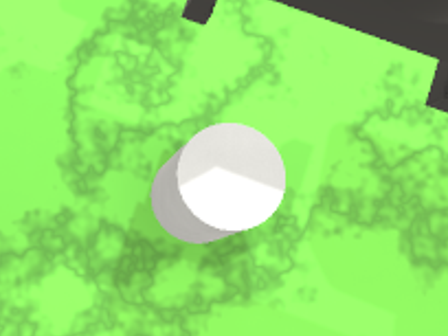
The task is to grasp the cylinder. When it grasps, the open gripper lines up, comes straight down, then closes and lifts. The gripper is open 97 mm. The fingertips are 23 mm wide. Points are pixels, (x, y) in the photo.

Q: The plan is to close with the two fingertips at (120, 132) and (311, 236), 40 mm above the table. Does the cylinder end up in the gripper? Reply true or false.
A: true
